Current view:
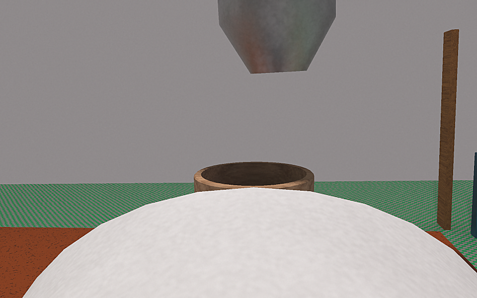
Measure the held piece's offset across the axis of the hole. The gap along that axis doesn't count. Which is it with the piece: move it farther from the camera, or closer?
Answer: Move it farther from the camera, 7.9 mm.
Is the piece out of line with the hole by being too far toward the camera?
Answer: Yes
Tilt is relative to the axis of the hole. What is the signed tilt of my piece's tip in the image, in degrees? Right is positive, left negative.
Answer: 2°
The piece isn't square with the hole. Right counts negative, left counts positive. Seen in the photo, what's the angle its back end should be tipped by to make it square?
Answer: -2°
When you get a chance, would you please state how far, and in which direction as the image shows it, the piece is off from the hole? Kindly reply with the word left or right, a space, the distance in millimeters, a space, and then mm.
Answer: right 7.1 mm
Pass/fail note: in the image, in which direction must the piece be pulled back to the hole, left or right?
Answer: Left
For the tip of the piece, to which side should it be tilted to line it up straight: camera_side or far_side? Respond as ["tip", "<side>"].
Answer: ["tip", "camera_side"]
